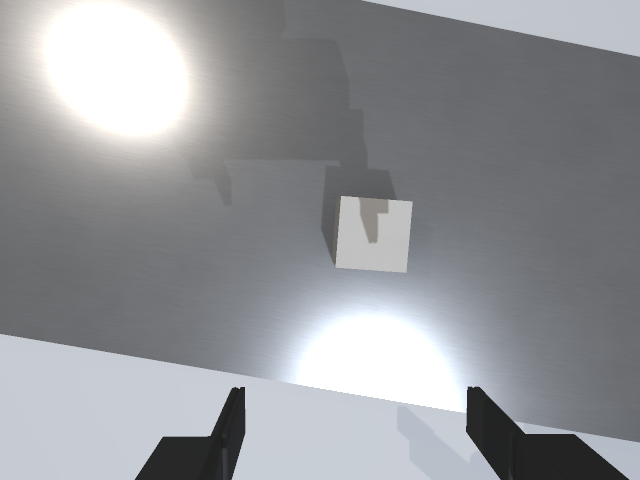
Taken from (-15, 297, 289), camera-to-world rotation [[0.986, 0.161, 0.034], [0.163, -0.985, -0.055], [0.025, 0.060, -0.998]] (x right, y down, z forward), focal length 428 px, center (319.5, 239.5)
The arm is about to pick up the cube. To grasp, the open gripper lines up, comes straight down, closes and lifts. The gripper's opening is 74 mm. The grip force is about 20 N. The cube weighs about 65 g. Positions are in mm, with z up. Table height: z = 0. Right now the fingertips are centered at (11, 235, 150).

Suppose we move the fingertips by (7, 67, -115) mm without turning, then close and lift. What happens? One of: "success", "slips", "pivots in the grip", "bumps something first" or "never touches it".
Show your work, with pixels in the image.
Open fingertips: (302, 213) and (427, 214)
Their height above the table: 35 mm
Way in: clear.
The fingers overlap it by 7 mm from their tips.
Width at the pads: 41 mm
Once gripped, the pads press on it head-on.
Weight: about 65 g
Center of mass: (368, 233), 13 mm horizontally from the middle of where it's gripped
The pads can hold that.
Answer: success
